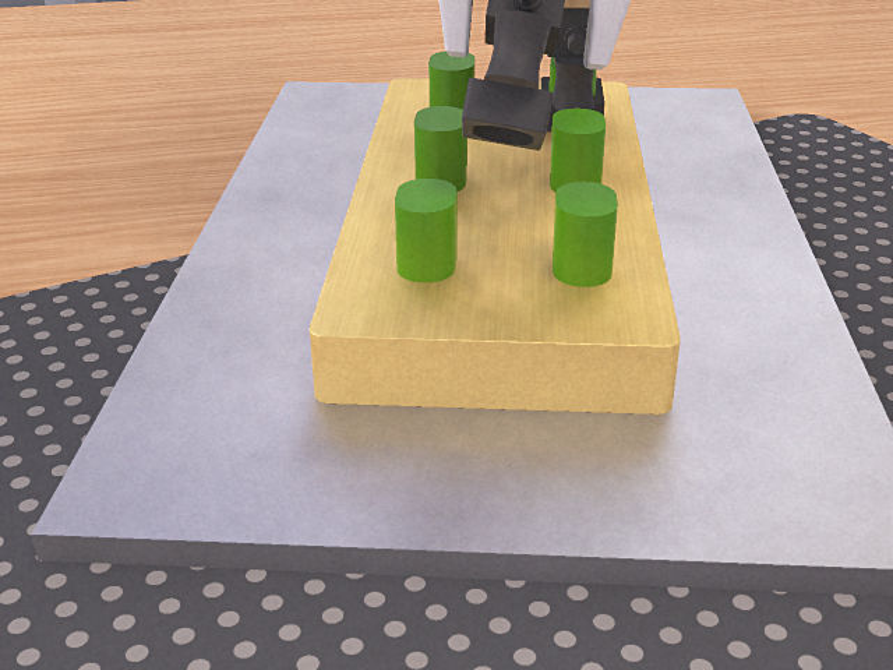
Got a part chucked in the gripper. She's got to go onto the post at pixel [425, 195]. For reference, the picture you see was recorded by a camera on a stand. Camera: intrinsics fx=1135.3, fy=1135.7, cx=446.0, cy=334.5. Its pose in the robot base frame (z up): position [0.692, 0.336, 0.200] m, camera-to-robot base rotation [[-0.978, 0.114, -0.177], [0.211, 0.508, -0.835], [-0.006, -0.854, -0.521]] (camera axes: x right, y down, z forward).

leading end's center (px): [502, 135]
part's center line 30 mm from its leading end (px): [525, 9]
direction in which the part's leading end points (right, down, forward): [-0.18, 0.98, 0.00]
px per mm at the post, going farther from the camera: 1.8
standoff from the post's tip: 12.8 mm
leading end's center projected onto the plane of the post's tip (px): [501, 185]
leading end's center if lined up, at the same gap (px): [424, 144]
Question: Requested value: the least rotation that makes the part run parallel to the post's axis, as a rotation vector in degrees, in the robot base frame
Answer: [-28, 17, 0]
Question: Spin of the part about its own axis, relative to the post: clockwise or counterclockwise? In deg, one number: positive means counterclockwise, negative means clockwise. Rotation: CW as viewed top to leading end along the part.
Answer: -1
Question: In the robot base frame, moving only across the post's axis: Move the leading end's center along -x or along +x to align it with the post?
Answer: +x
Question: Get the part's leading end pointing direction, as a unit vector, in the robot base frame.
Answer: [0.29, 0.46, -0.84]
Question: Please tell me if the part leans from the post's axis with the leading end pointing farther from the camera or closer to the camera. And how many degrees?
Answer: closer, 31°
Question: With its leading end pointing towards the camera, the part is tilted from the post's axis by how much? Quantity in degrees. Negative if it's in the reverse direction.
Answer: 31
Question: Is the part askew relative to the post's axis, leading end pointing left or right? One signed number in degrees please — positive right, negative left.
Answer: -10
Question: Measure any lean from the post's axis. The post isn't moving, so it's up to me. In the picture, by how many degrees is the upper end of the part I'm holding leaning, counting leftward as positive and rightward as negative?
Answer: -10°
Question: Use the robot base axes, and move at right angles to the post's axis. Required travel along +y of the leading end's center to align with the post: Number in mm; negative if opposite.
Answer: 1.2
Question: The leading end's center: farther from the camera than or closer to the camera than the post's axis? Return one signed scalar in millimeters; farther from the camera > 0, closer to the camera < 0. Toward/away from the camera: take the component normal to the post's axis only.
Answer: 5.4
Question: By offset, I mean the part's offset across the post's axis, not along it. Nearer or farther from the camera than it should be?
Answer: farther
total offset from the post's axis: 18.8 mm
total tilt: 33°
